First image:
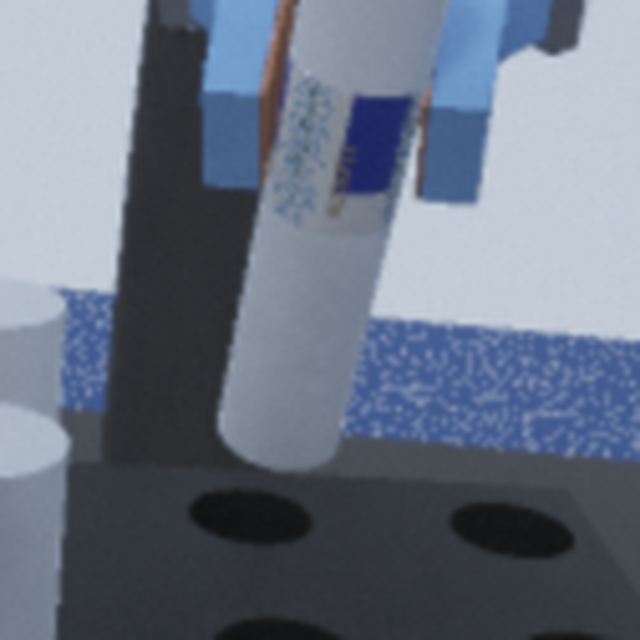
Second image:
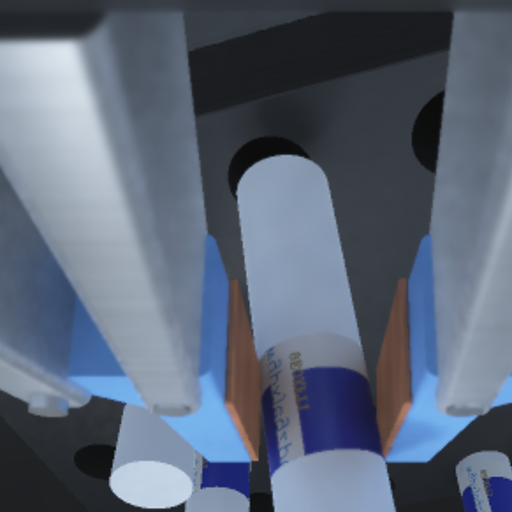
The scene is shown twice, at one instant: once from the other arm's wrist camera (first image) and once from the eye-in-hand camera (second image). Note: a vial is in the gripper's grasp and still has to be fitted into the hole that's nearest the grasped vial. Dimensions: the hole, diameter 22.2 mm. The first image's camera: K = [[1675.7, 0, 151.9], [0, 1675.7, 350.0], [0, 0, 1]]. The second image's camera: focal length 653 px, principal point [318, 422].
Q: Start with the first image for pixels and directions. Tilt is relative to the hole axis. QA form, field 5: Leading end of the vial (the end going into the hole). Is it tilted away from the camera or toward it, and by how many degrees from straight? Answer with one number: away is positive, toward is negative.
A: 15°
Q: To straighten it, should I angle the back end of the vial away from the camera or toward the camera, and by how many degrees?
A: Away from the camera, 15 degrees
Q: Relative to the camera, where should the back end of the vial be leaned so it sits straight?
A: Away from the camera
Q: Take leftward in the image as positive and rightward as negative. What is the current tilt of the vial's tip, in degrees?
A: 4°
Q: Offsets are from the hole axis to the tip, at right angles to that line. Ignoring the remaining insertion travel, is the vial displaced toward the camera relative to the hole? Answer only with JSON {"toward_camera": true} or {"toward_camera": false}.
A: {"toward_camera": false}
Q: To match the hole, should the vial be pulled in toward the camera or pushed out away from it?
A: Pulled in
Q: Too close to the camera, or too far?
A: Too far.
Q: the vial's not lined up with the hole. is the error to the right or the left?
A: to the right
